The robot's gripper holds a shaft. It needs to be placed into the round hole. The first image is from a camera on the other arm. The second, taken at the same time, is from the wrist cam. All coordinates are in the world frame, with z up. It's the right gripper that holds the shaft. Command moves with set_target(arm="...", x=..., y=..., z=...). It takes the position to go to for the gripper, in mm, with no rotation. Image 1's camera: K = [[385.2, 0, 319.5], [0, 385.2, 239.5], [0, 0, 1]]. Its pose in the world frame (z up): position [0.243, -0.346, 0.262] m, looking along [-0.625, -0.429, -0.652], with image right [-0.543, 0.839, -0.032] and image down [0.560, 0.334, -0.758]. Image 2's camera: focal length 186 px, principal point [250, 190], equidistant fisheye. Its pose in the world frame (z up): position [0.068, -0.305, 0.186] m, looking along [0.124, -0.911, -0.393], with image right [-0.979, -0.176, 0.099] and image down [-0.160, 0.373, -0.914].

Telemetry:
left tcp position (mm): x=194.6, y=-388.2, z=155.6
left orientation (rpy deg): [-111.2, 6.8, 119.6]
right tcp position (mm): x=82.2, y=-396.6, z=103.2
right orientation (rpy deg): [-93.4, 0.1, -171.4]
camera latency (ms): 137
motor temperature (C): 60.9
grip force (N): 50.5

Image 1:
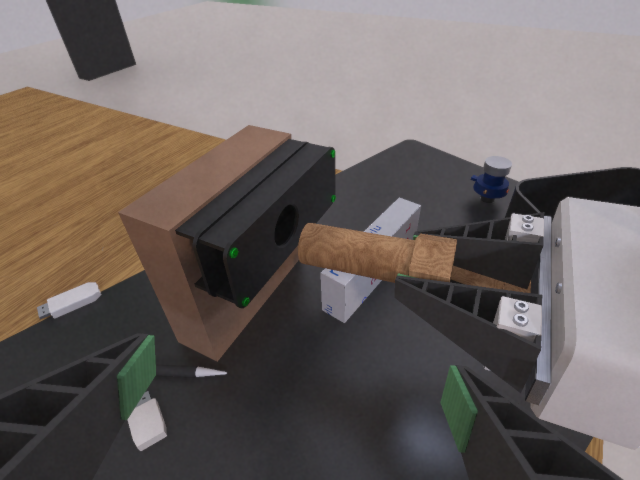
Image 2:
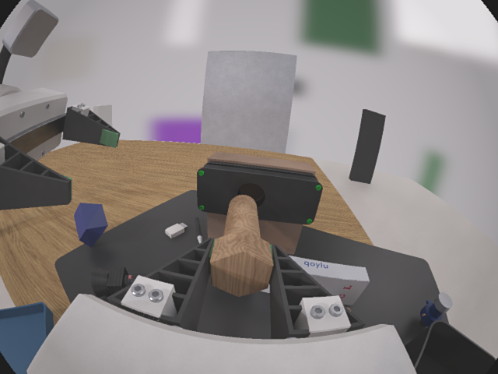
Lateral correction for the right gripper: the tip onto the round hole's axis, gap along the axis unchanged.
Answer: set_target(arm="right", x=76.5, y=-397.1, z=107.1)
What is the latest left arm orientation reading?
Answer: [-111.2, 6.8, 119.6]
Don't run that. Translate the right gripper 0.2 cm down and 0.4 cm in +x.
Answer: set_target(arm="right", x=86.2, y=-396.6, z=101.2)
